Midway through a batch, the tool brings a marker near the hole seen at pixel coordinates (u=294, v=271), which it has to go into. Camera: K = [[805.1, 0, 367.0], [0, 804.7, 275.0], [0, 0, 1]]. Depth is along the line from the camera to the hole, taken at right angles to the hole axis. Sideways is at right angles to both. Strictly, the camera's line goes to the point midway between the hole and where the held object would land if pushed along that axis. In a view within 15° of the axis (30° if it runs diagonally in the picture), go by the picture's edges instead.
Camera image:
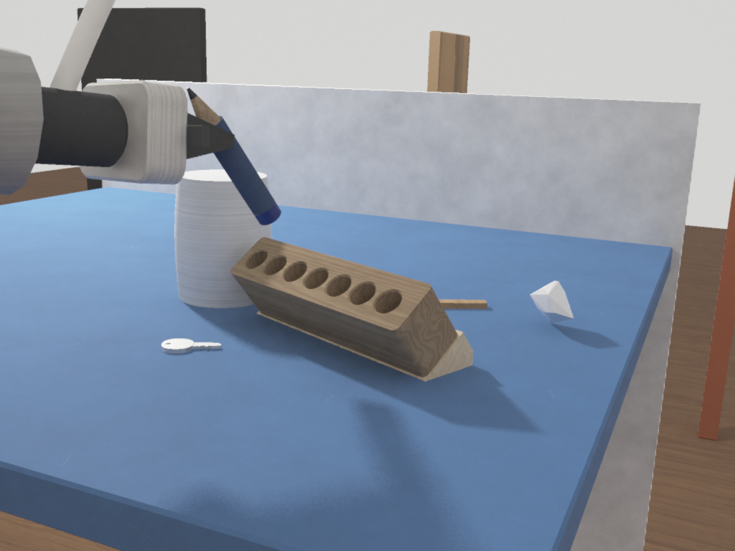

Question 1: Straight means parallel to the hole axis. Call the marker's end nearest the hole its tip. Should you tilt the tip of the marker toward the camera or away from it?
away

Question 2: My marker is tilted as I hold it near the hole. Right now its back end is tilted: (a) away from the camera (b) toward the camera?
a

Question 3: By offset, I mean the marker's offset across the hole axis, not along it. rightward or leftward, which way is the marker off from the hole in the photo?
rightward

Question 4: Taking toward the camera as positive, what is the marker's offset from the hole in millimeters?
-5.5 mm
